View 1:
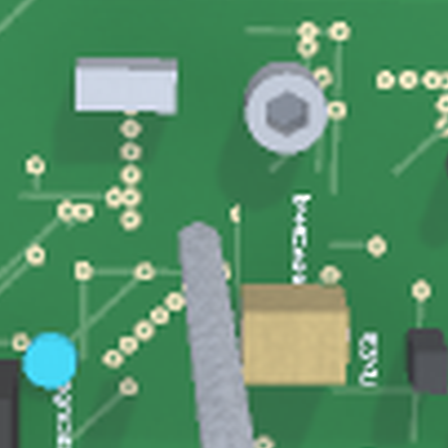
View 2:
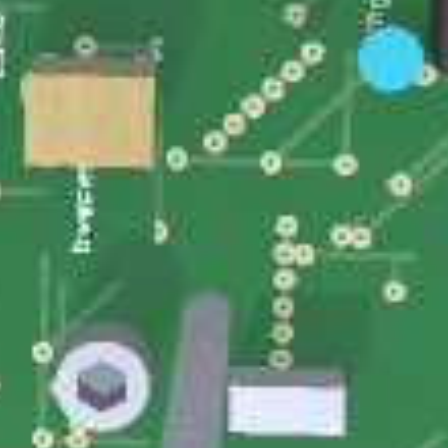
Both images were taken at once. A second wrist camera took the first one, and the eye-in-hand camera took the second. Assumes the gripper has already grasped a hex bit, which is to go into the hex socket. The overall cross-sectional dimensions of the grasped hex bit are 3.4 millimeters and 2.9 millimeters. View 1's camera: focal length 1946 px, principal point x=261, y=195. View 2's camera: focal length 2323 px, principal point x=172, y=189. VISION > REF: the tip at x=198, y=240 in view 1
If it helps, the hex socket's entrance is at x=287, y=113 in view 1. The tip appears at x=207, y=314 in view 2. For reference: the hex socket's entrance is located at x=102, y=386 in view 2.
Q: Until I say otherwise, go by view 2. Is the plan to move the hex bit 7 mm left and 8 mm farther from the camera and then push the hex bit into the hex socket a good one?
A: No. Swing the hex bit's back end 2 degrees right, pivoting on its tip. Then make that move, and guide it straight in.
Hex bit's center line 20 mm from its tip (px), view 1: x=212, y=339
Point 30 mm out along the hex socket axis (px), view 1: x=311, y=220
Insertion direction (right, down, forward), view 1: [-0.04, -0.27, 0.96]
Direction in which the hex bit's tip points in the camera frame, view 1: [-0.08, -0.31, 0.95]
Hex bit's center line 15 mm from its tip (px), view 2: x=200, y=376
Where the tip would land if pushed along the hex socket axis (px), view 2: x=207, y=278
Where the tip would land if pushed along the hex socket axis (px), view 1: x=197, y=208
